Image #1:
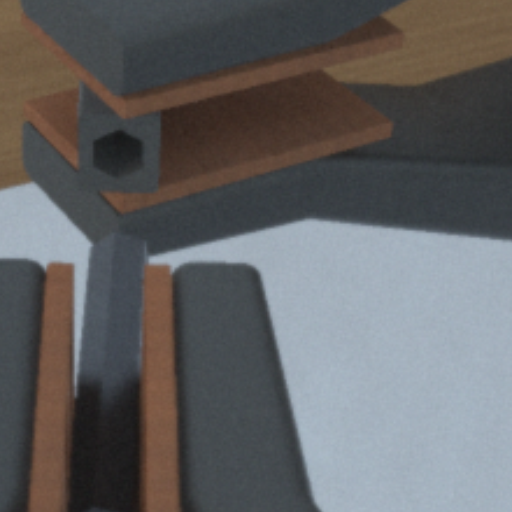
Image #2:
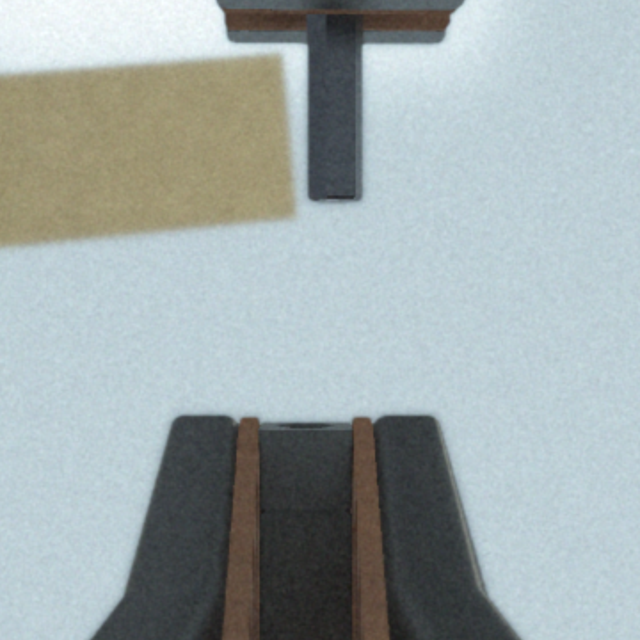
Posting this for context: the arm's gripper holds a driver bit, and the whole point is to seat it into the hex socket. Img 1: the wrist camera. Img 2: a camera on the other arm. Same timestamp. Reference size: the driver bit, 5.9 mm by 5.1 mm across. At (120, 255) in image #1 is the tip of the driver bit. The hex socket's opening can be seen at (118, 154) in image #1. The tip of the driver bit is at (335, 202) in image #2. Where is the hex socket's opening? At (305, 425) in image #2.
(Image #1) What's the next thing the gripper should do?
Swing the driver bit's tail end 2.0° right, pivoting on its tip. Turn it 11.2° clockwise, as seen from its tail end. Shift the driver bit 3.0 mm farther from the camera. Then guide it straight in.
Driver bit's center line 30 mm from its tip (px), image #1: (104, 475)
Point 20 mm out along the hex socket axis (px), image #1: (117, 263)
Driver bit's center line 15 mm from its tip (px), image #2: (335, 52)
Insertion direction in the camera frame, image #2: [0.00, 0.99, 0.10]
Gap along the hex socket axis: 23.0 mm
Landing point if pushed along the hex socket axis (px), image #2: (334, 425)
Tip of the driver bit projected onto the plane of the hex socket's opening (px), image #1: (121, 129)
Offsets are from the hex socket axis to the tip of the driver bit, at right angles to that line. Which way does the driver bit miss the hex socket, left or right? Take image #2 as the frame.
right
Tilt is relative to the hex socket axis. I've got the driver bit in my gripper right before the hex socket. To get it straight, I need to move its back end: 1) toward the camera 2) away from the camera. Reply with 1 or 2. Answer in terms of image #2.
1
